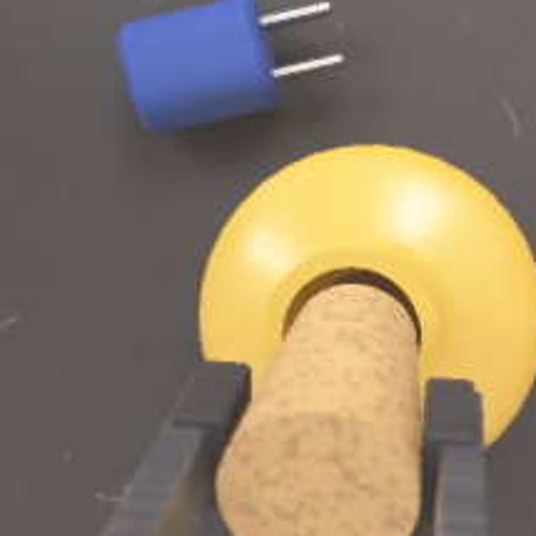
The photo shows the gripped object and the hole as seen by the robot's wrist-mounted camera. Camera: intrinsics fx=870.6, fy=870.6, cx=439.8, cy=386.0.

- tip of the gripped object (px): (355, 341)
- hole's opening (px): (351, 337)
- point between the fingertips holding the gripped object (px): (338, 412)
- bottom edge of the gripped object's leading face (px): (358, 394)
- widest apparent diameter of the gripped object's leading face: 123 px
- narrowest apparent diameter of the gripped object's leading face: 109 px
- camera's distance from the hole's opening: 13.9 cm
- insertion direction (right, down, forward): [-0.02, -0.12, 0.99]
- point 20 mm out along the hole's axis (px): (339, 346)
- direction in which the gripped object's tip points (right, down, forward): [0.02, -0.48, 0.88]
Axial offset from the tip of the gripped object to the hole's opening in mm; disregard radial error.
Hard to tell from nearly end-on: probably 0 to 12 mm. A side view would help.
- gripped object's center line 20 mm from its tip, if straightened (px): (343, 351)
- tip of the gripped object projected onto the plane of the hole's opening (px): (357, 339)
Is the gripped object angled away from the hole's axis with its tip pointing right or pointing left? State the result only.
right
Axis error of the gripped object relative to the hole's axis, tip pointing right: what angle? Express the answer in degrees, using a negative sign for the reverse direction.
2.0
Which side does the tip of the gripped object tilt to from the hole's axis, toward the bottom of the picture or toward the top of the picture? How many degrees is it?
up, 22.1 deg
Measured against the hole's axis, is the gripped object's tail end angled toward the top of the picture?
no
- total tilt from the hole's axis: 22.2 deg
